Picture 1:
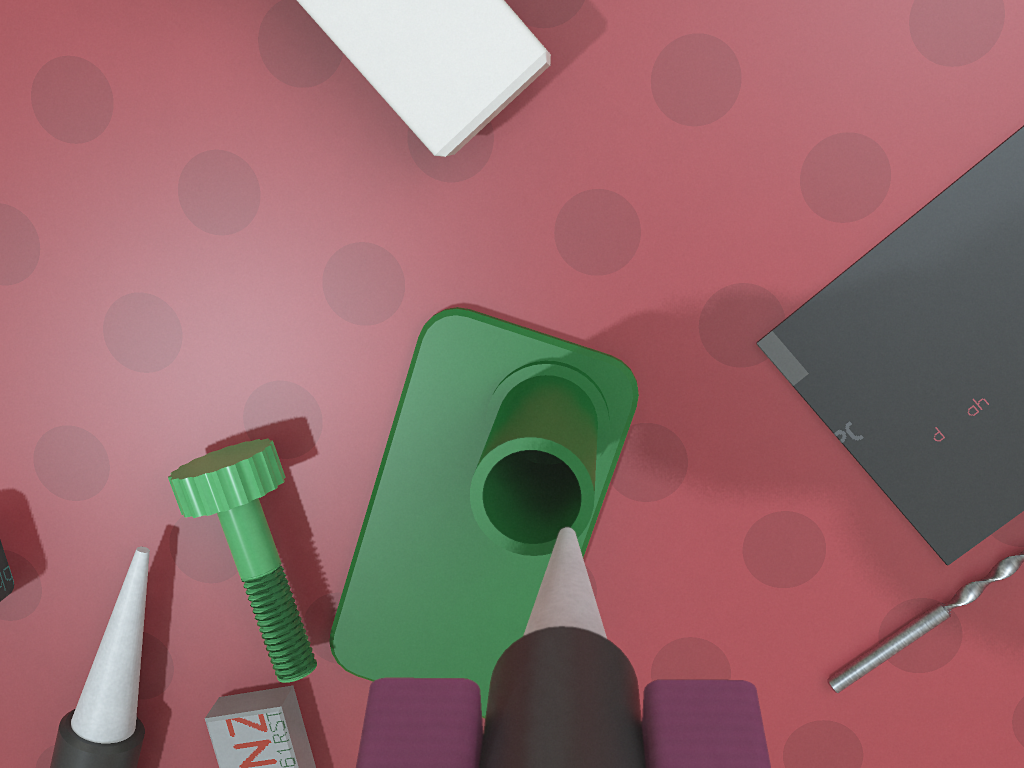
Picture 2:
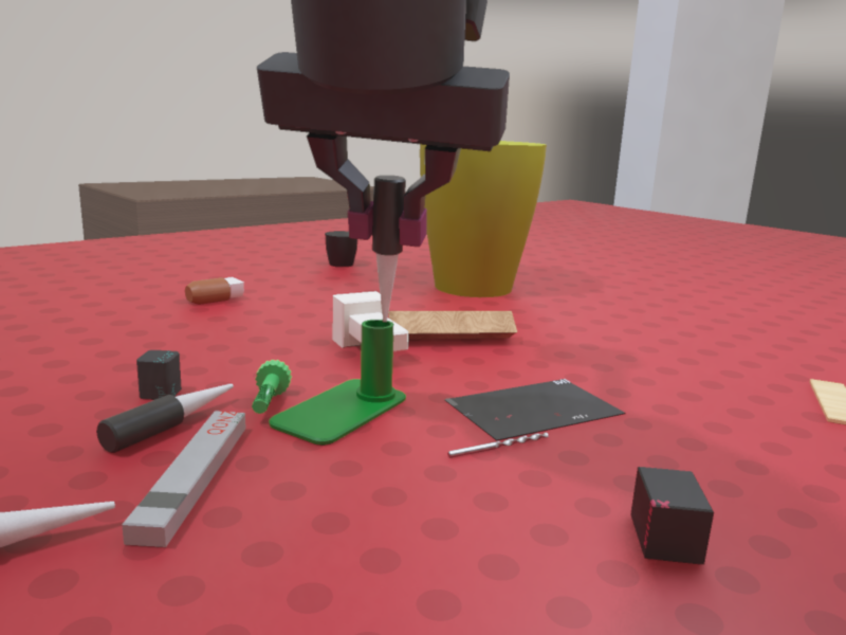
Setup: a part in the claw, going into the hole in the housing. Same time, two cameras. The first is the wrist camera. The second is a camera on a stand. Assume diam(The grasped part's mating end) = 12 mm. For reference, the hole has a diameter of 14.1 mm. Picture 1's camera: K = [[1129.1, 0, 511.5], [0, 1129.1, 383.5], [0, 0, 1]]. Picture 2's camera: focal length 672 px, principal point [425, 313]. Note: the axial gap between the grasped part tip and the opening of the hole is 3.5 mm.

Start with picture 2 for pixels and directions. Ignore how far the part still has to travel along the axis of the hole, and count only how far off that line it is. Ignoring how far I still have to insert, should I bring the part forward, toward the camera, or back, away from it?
I should bring it back.
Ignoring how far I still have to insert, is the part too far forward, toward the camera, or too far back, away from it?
It's too far forward.
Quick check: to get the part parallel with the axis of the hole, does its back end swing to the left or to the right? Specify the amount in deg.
0°
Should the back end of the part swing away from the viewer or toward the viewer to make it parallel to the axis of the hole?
away
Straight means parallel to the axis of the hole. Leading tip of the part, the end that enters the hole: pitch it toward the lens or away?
Toward the lens
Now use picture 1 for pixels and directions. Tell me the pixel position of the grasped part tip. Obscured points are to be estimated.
[567, 535]
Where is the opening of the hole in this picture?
[531, 497]
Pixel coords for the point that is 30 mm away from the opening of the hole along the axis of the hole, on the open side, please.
[513, 582]
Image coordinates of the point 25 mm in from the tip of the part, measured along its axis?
[565, 626]
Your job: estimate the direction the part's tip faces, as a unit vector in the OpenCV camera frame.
[0.06, -0.30, 0.95]
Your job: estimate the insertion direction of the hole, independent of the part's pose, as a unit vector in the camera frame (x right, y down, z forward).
[0.09, -0.23, 0.97]
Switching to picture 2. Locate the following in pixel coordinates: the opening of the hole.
[377, 323]
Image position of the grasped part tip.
[384, 320]
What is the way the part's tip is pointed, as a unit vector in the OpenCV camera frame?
[-0.06, 0.93, 0.36]
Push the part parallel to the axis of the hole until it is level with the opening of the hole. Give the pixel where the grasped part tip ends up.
[384, 326]
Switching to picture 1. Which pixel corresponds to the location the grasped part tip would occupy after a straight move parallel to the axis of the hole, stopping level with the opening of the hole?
[568, 526]
